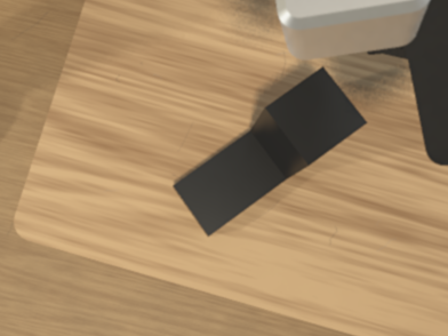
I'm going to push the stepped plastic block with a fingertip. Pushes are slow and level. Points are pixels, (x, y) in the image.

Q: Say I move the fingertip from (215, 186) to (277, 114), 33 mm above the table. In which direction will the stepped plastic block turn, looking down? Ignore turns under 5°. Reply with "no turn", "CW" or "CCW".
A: CW
